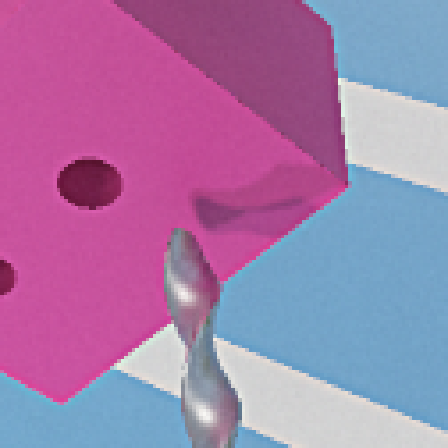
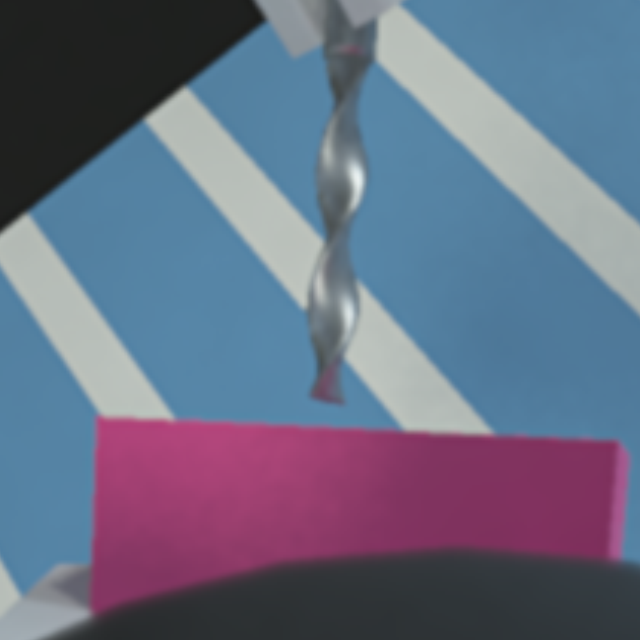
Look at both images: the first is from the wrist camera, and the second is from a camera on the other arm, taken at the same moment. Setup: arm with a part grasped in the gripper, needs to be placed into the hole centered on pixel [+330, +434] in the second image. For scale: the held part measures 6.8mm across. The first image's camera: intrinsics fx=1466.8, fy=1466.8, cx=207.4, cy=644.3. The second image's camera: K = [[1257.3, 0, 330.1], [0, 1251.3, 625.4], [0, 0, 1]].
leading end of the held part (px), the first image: (185, 245)
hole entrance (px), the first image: (90, 184)
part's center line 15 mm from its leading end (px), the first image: (201, 345)
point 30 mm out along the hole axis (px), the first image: (87, 381)
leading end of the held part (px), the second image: (327, 399)
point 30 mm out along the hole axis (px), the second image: (345, 172)
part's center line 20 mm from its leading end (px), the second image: (337, 244)
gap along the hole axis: 5 mm
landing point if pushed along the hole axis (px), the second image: (325, 437)
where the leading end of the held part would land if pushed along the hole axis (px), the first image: (184, 216)
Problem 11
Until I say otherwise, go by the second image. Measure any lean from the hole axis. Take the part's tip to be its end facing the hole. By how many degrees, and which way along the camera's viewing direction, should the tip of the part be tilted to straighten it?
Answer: 7° away from the camera
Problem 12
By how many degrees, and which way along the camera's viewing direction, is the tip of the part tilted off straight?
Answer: 7° toward the camera
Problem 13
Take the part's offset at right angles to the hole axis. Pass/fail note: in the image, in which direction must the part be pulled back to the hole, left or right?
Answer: Right
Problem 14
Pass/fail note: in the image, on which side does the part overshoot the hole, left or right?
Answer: Left
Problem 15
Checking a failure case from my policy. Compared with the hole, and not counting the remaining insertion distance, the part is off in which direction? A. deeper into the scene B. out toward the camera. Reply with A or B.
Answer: A
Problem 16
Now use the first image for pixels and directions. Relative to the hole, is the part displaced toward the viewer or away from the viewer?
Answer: Away from the viewer
